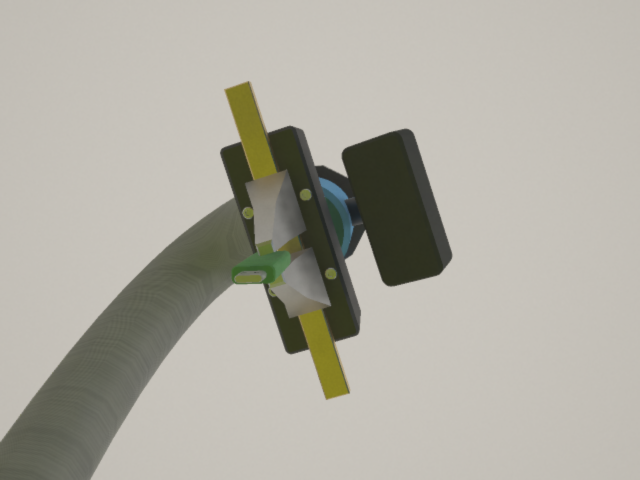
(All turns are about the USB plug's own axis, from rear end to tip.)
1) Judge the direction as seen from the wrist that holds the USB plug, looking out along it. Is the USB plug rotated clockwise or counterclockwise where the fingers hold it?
counterclockwise
